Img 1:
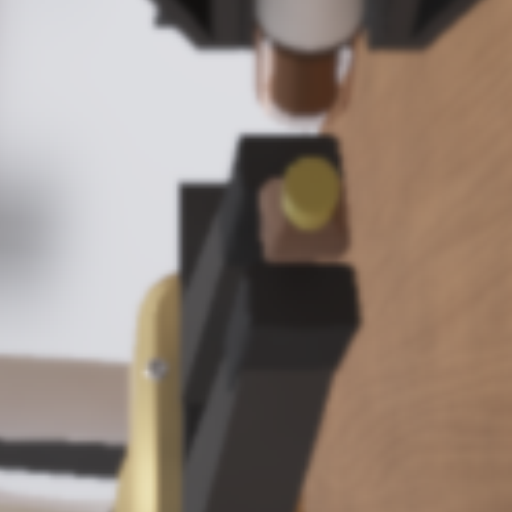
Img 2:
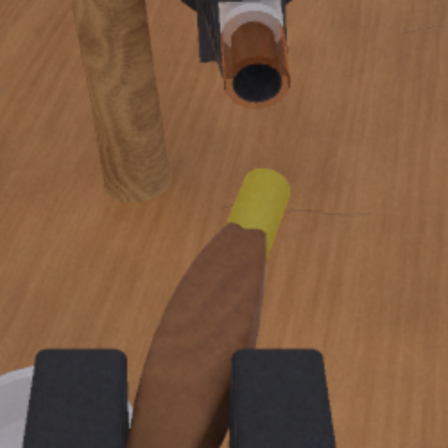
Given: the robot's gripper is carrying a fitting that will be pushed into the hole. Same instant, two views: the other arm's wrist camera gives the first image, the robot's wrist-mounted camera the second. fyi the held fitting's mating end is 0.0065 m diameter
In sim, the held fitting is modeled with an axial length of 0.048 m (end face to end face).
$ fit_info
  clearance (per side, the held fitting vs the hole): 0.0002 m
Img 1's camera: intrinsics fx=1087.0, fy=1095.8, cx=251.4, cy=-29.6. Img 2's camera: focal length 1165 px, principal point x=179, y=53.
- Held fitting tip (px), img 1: x=311, y=185
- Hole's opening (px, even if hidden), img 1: x=303, y=88
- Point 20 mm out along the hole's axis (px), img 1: x=296, y=186
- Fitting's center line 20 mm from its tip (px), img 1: x=306, y=211
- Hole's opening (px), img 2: x=257, y=83
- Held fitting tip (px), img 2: x=267, y=185
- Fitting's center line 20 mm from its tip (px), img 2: x=224, y=299
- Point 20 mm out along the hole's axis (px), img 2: x=266, y=177
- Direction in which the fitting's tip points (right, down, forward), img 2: [0.32, -0.60, 0.73]
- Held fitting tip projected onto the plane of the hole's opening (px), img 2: x=258, y=92
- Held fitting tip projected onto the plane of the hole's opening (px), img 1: x=320, y=89

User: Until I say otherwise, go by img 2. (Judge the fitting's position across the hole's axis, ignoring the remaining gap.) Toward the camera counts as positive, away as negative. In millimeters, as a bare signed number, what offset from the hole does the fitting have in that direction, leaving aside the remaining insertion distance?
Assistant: -2

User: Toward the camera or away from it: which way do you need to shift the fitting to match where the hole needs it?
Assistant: Toward

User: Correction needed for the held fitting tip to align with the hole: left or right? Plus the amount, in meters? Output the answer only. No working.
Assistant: 0.000 m

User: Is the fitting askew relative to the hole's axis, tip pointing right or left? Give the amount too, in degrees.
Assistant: 19° right

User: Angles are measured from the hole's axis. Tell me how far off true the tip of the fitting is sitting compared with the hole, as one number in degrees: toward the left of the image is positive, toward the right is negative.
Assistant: -19°

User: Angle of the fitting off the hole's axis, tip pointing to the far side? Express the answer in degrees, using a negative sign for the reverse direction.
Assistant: 0

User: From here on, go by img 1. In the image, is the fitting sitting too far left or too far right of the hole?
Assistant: Right
